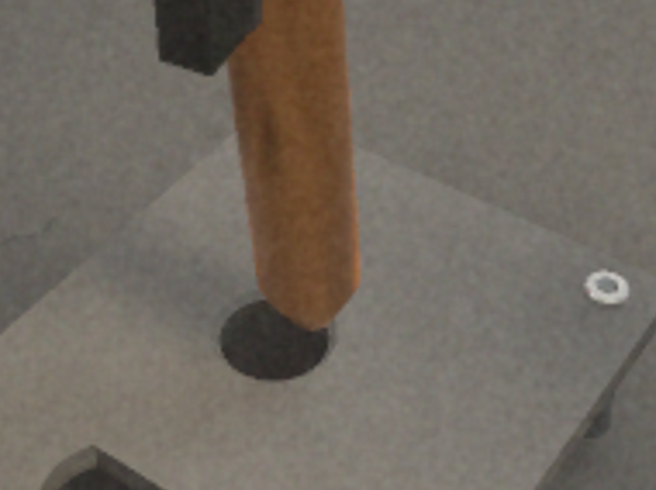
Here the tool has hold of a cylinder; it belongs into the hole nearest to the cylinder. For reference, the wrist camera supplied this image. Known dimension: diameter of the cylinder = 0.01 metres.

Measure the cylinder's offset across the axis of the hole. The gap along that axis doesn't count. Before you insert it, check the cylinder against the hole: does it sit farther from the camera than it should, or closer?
Closer
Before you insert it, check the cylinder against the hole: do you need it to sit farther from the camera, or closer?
Farther
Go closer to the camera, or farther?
Farther.
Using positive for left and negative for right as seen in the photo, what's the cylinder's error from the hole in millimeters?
-4 mm
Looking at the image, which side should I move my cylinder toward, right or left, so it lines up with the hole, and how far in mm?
Left, 4 mm
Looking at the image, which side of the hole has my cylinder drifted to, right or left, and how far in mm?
Right, 4 mm
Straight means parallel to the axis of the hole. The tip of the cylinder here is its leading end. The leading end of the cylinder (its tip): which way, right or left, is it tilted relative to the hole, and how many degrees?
Right, 3°
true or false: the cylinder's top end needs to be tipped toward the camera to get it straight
false
